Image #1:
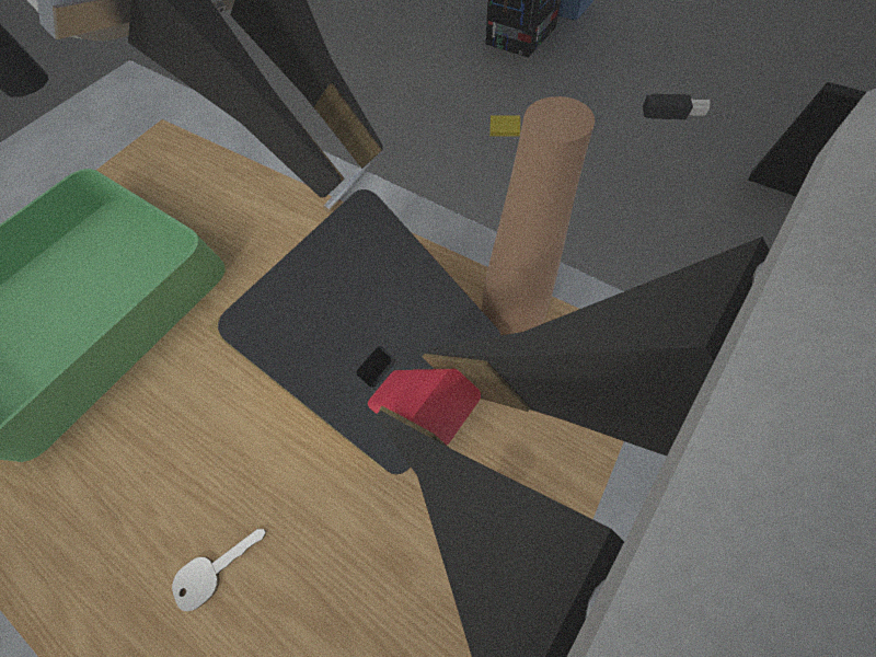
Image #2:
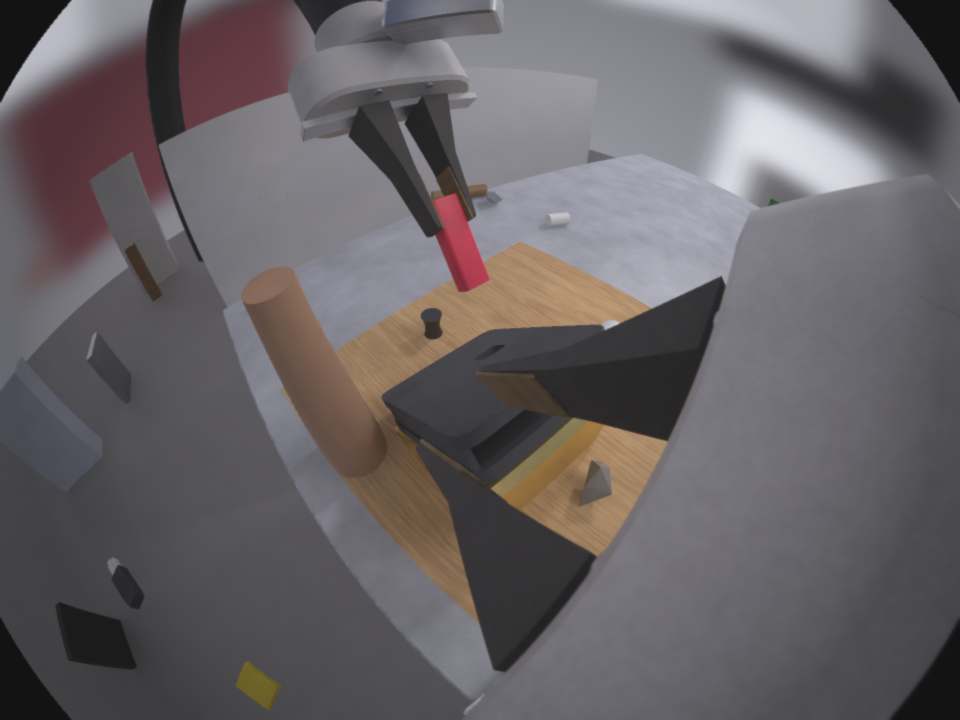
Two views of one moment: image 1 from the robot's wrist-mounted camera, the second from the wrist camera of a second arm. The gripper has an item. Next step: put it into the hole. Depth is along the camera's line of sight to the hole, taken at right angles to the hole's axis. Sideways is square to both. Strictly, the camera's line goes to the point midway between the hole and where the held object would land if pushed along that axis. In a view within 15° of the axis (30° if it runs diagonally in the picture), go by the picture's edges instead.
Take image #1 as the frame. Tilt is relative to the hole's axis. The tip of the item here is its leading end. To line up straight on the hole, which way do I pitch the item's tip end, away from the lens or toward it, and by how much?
Toward the lens, 5°
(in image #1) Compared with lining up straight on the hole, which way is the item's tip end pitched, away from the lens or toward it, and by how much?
Away from the lens, 5°
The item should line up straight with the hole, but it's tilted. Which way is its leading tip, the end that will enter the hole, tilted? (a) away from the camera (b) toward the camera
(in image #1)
a
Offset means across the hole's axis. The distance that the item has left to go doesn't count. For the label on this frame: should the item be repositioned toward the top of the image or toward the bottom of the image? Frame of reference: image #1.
Top
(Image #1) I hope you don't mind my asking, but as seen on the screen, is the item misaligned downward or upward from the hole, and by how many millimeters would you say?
Downward, 10.1 mm
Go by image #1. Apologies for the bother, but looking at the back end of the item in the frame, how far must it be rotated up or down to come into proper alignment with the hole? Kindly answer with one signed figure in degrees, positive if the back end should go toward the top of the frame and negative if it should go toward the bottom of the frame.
-3°
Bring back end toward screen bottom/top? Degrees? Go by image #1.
Toward screen bottom, 3°
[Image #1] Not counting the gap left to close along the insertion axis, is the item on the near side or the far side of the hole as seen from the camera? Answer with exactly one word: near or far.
near
